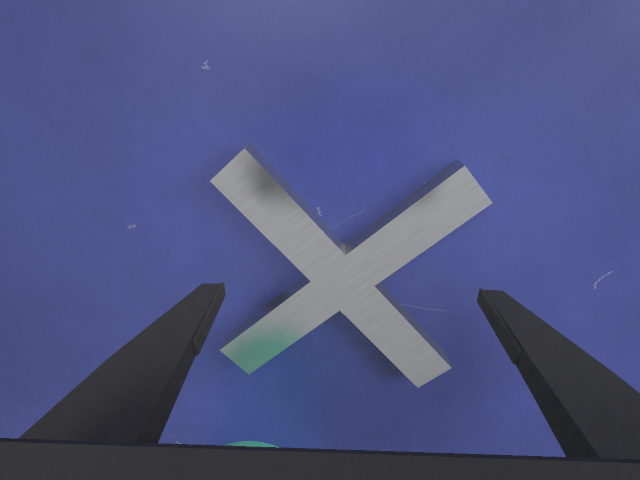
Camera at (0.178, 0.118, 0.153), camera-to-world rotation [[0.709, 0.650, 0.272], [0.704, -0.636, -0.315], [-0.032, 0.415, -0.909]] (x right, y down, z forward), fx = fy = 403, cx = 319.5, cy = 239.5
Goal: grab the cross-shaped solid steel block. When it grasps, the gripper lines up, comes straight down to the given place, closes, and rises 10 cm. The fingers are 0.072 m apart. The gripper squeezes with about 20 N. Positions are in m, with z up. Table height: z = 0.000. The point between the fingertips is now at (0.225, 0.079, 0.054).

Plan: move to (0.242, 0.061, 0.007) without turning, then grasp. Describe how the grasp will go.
It's held firmly, and lifts cleanly.

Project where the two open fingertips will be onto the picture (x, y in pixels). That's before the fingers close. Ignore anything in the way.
(256, 279) and (429, 283)

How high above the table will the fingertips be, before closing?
0.007 m
